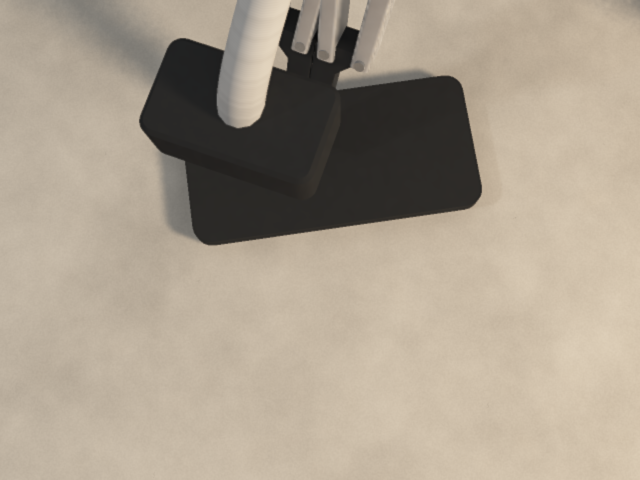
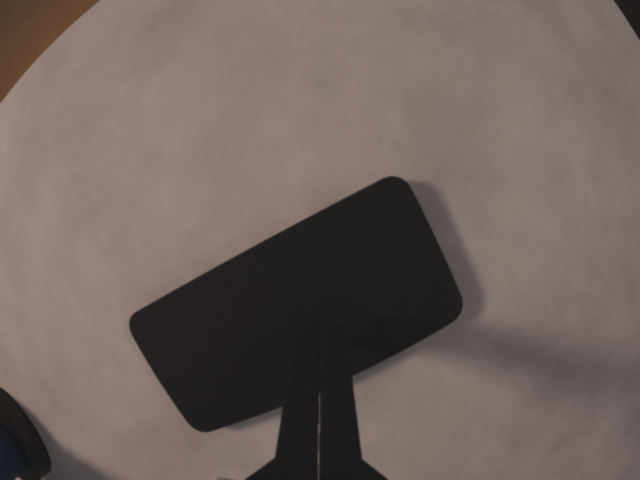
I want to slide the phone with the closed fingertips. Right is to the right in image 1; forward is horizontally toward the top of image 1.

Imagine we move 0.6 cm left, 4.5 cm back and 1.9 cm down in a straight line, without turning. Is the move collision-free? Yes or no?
No
